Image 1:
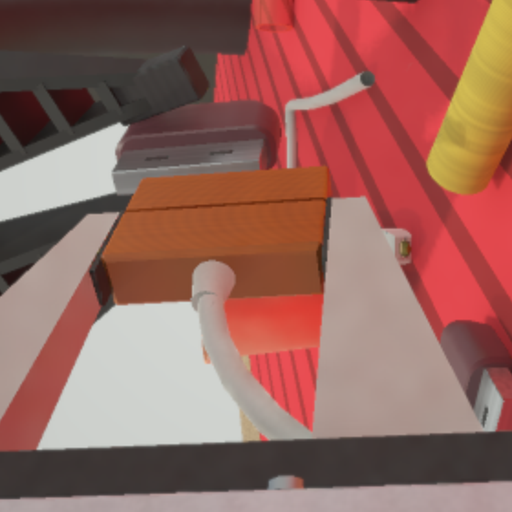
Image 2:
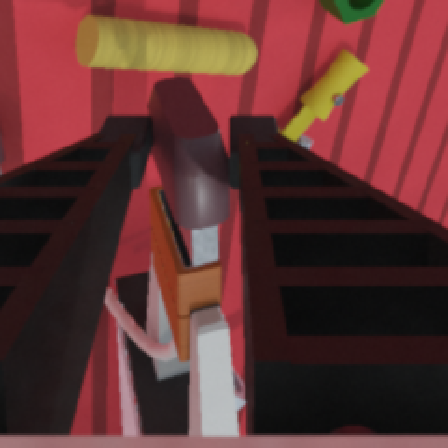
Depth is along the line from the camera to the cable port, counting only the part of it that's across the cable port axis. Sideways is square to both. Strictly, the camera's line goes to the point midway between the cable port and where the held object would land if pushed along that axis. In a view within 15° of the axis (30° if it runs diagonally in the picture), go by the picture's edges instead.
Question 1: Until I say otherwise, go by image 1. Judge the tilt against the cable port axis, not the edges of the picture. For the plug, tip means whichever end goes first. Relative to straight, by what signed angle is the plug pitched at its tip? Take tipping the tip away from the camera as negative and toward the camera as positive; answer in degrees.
+2°

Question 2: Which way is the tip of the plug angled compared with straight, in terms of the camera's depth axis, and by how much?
Toward the camera, 2°

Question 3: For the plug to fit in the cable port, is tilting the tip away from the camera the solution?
Yes

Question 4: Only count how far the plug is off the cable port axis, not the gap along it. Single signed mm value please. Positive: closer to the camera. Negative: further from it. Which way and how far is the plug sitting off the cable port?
-6.3

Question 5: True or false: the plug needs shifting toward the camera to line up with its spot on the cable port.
True

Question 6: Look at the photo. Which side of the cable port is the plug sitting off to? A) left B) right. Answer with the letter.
A

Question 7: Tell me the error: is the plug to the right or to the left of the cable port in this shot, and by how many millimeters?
To the left, 9.9 millimeters

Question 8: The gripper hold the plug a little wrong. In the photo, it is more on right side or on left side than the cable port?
Left side
